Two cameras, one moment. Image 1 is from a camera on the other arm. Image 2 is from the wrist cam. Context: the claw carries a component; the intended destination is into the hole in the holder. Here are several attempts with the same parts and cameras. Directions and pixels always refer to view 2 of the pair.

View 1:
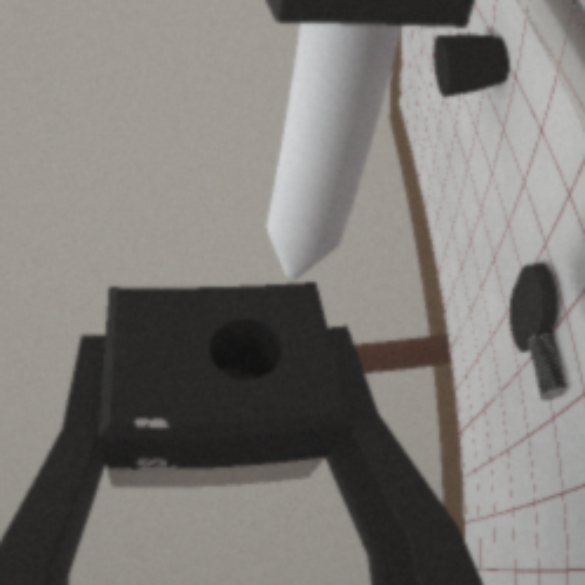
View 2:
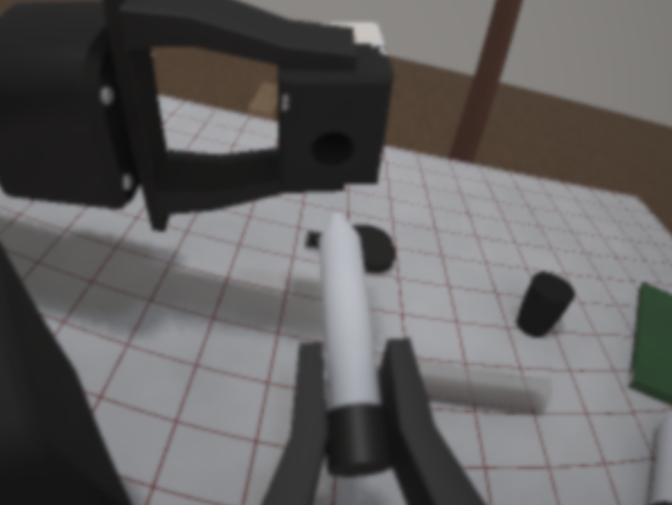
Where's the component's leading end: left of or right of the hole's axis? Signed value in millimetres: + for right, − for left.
-0.8
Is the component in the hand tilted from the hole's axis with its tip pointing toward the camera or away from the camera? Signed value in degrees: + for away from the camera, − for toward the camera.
0
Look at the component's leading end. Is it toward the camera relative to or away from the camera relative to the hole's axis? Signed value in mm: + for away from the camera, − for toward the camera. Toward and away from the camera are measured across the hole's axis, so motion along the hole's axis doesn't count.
4.5
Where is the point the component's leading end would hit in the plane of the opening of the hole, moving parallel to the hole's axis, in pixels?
[331, 160]

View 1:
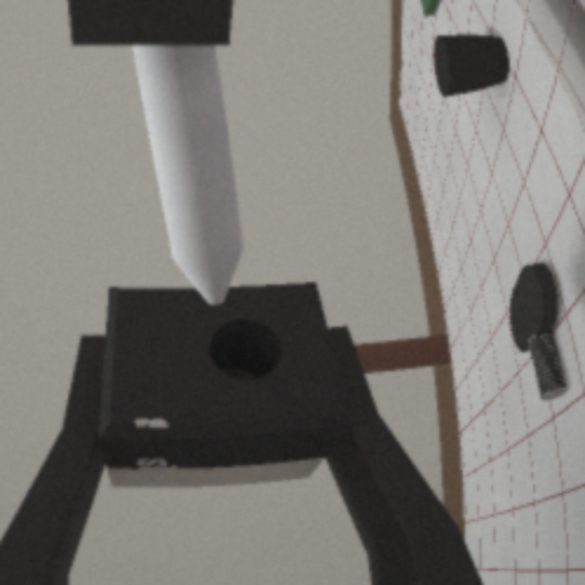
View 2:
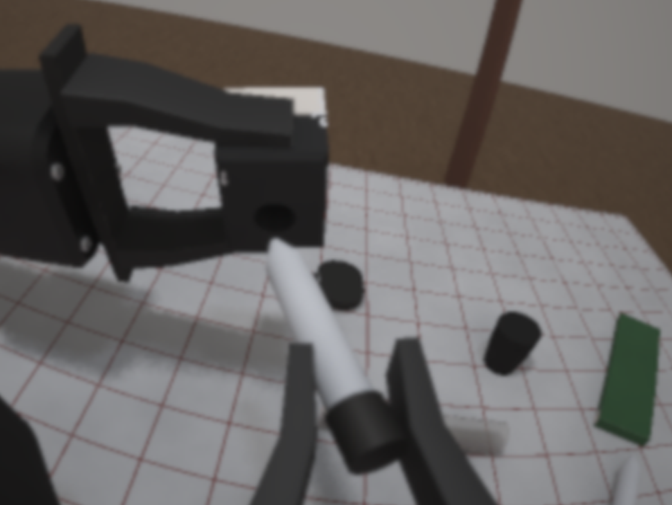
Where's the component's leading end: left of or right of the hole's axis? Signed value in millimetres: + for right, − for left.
0.2
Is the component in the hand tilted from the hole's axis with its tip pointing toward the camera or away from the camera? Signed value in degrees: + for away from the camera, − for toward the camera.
11
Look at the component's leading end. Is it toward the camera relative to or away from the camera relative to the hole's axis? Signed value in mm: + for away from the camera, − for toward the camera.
-6.8
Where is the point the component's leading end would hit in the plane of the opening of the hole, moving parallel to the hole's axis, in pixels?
[275, 203]
